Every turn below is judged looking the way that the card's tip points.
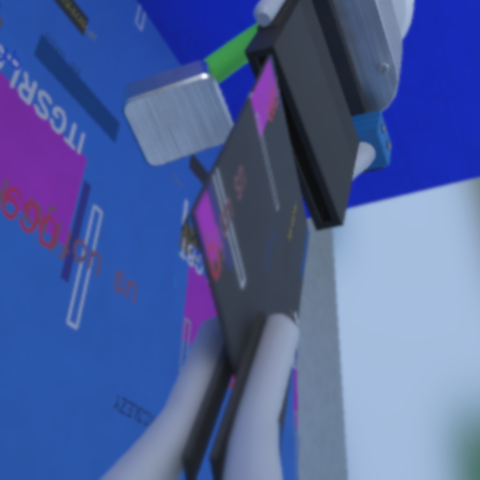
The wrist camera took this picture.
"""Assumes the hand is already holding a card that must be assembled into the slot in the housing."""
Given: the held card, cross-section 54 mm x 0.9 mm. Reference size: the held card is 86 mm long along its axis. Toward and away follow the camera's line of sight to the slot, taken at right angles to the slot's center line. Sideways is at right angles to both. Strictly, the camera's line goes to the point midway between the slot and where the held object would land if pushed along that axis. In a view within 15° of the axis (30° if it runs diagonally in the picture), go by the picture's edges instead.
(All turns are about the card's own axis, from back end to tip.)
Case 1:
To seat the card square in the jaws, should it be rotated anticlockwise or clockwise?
clockwise
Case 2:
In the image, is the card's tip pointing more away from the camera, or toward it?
away
